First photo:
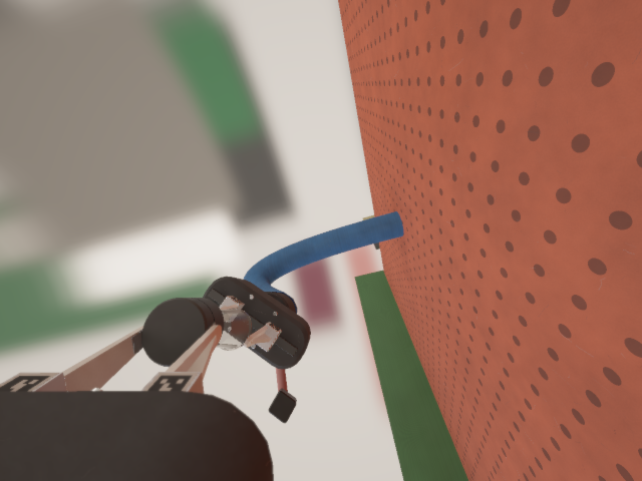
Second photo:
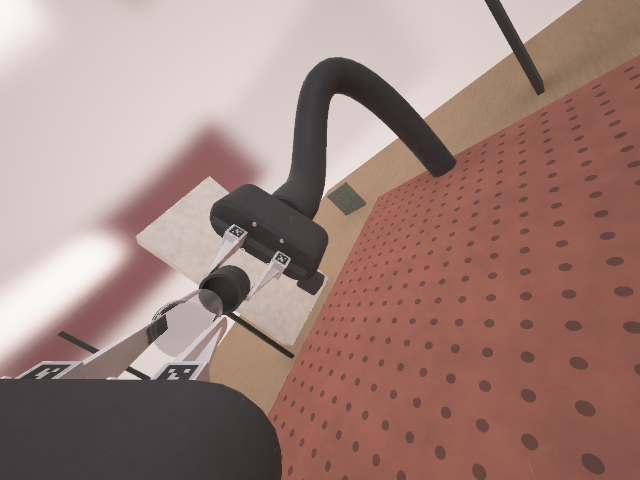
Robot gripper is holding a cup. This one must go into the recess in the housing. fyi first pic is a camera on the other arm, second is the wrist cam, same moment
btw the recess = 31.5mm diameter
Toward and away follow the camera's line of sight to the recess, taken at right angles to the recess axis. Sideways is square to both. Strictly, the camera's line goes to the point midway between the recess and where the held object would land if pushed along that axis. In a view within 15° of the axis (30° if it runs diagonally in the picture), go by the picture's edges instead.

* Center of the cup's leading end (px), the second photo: (202, 307)
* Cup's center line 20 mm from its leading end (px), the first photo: (227, 328)
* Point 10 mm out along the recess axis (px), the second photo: (214, 300)
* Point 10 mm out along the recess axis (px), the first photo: (203, 324)
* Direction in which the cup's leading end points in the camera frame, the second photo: [-0.13, -0.13, 0.98]
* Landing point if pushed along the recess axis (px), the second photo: (221, 290)
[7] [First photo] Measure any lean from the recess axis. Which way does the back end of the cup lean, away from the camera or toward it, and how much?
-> Toward the camera, 4 degrees.
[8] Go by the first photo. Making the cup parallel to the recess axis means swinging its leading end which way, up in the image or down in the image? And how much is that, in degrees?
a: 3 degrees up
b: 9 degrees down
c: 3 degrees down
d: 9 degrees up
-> b
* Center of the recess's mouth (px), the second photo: (219, 294)
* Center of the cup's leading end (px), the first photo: (214, 327)
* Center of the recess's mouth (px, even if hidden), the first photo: (196, 326)
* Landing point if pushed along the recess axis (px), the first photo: (194, 333)
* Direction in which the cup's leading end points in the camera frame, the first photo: [-0.11, -0.37, -0.92]
